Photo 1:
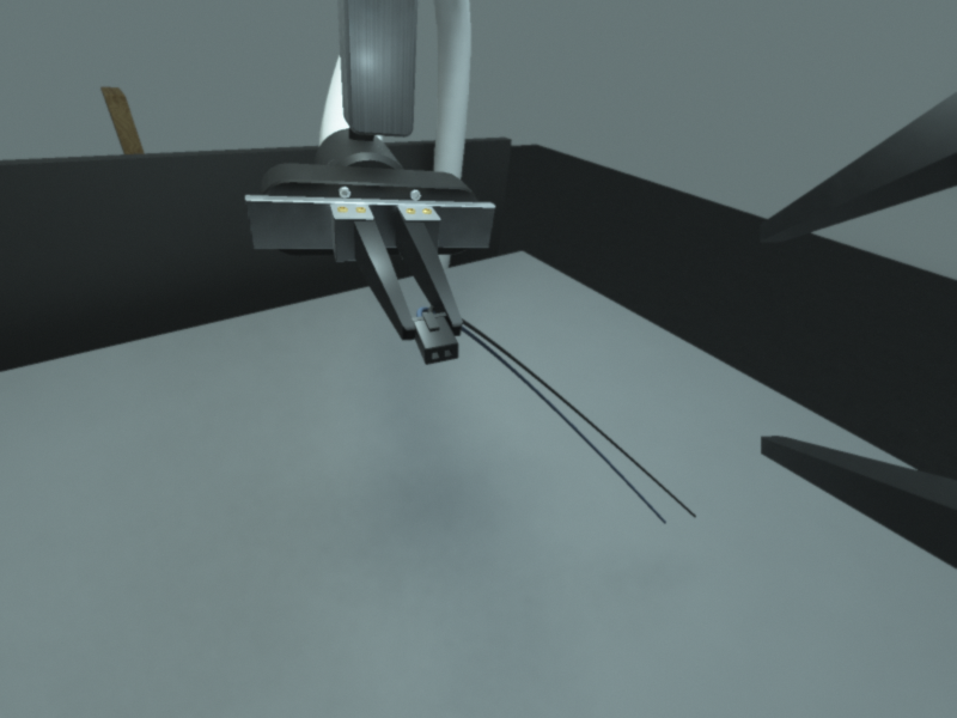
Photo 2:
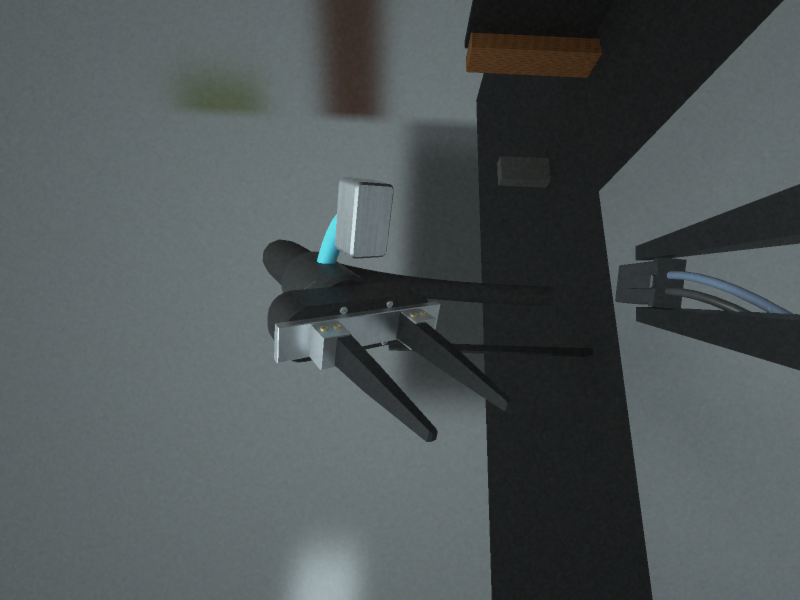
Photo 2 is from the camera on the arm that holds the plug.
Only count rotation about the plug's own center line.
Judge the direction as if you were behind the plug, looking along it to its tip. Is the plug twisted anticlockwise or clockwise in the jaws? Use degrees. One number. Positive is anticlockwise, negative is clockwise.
-6.9
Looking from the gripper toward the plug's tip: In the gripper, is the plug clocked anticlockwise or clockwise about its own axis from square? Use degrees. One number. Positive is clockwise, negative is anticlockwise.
6.9
